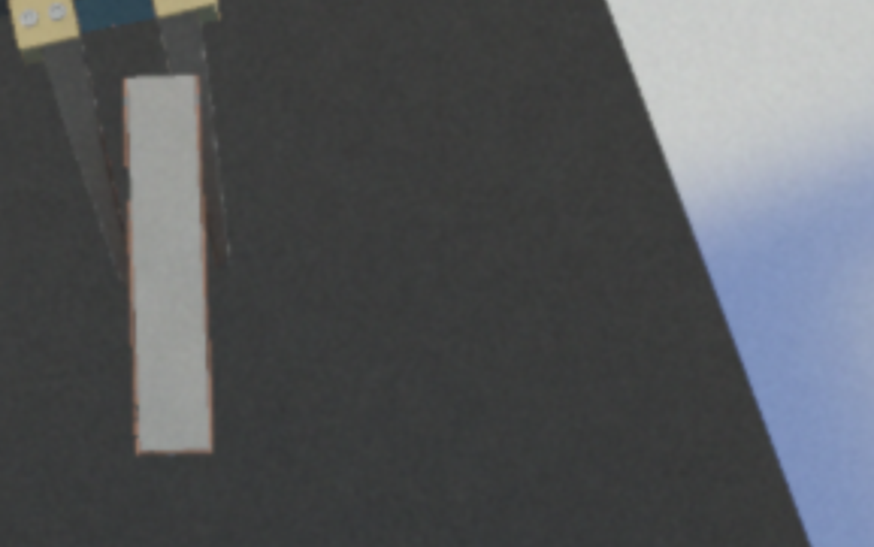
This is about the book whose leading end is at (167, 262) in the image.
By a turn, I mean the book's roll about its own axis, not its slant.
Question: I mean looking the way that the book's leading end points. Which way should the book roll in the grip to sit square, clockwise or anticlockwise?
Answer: Clockwise
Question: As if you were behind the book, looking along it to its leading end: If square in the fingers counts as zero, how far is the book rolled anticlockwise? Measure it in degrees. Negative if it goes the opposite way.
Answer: +11.1
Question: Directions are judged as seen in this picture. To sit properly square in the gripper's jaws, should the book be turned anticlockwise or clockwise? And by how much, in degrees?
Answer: Anticlockwise, 11.1 degrees
